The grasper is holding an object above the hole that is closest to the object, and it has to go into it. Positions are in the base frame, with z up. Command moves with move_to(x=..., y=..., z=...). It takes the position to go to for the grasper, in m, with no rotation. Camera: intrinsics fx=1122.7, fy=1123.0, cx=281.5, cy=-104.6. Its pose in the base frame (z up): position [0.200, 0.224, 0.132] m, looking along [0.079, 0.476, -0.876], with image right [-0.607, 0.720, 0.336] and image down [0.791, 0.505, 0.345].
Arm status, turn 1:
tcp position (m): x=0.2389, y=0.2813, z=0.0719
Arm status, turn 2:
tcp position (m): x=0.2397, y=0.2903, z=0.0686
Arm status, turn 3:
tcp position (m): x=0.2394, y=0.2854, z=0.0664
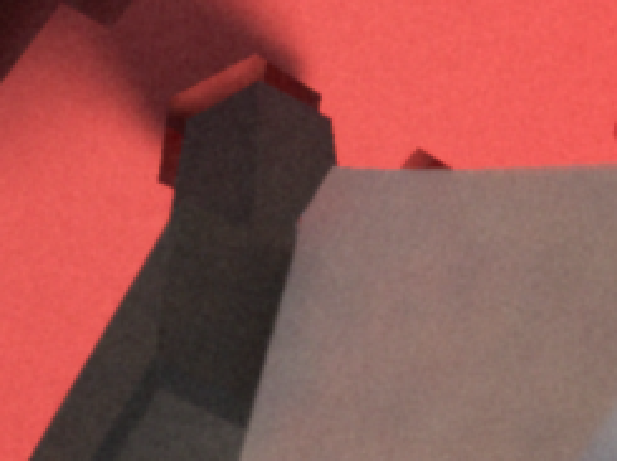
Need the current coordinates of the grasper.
x=0.2394, y=0.2854, z=0.0664
